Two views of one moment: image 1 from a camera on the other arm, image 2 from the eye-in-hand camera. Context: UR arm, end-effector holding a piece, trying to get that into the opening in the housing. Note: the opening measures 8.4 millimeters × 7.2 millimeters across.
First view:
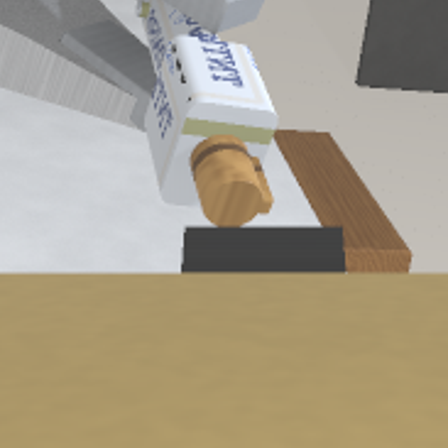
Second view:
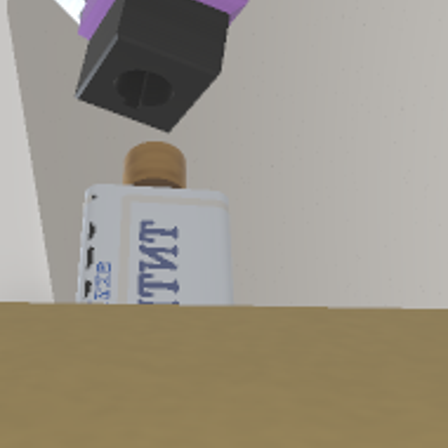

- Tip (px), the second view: (155, 161)
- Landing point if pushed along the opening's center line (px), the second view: (171, 81)
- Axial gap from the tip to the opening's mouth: 11.2 mm
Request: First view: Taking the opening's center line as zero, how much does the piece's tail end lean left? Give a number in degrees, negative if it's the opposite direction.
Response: 13.1
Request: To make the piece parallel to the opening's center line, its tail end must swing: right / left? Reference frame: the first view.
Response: Right
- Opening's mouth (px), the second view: (144, 88)
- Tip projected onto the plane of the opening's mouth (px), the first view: (231, 283)
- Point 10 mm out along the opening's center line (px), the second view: (128, 158)
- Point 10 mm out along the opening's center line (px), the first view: (263, 198)
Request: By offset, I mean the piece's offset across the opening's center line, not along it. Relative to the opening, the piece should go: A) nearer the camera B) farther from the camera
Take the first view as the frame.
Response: A
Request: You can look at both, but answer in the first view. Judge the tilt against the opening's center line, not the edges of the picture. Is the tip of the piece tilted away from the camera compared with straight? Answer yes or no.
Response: no
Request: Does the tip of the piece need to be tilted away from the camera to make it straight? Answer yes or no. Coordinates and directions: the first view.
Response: yes
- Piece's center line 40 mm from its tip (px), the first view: (176, 22)
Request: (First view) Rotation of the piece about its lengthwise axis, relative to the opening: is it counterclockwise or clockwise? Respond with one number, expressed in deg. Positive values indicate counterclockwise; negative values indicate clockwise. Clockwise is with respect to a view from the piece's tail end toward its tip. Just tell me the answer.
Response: 18.8
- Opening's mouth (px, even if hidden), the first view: (263, 269)
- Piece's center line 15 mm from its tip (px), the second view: (153, 273)
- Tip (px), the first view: (233, 204)
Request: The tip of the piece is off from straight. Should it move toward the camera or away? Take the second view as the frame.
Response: toward
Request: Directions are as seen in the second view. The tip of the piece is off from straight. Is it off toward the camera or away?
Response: away
